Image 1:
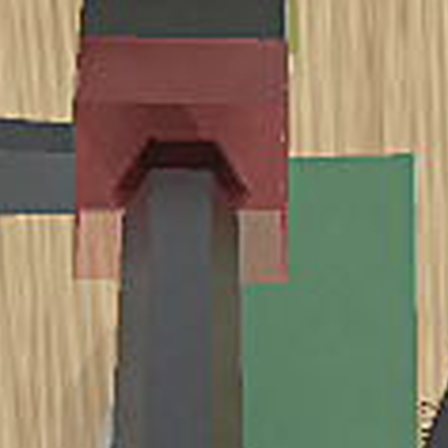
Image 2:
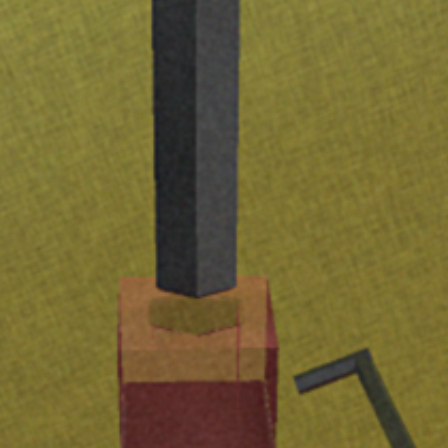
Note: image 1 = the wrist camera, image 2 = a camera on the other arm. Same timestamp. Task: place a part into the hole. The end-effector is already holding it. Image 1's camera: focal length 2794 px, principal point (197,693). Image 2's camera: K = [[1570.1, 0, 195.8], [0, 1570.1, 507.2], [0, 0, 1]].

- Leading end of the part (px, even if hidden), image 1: (180,212)
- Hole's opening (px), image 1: (180,194)
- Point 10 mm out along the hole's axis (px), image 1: (179,263)
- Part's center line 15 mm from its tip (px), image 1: (179,321)
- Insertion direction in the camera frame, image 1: [0.00, -0.60, 0.80]
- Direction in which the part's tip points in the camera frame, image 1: [0.00, -0.60, 0.80]
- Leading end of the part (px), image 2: (195,282)
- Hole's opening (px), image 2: (195,311)
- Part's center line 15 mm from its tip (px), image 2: (195,113)
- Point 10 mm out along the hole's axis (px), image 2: (195,203)
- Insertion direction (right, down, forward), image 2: [0.00, 0.85, 0.53]
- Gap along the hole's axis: 2.7 mm
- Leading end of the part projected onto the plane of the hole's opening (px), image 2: (195,311)
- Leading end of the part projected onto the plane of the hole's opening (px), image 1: (180,194)

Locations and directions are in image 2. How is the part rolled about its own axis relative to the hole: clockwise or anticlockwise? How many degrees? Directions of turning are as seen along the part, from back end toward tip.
0 deg

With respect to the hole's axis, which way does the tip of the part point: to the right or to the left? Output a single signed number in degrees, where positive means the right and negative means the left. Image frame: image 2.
0

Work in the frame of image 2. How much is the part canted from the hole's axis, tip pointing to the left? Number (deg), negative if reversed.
0
